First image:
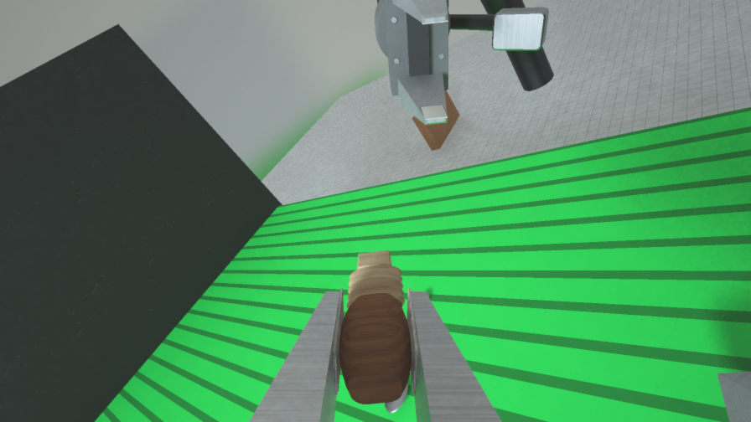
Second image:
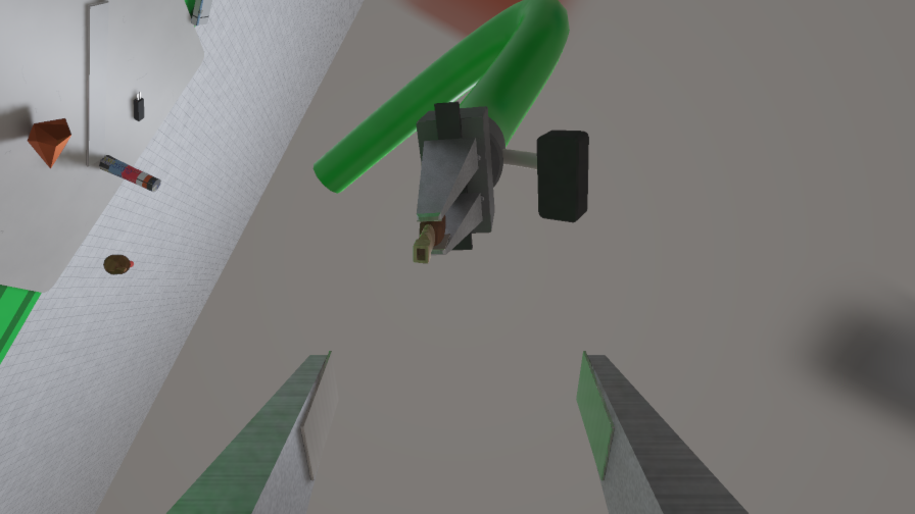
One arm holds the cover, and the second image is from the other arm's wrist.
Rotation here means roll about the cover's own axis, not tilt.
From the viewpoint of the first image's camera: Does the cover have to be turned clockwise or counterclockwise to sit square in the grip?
clockwise

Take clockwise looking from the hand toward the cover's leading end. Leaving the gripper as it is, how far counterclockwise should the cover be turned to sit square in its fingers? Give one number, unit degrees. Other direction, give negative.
-8

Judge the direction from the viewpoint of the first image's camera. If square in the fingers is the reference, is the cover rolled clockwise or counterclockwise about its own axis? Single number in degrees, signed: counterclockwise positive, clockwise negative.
8

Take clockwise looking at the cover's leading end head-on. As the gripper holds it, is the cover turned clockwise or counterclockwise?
clockwise
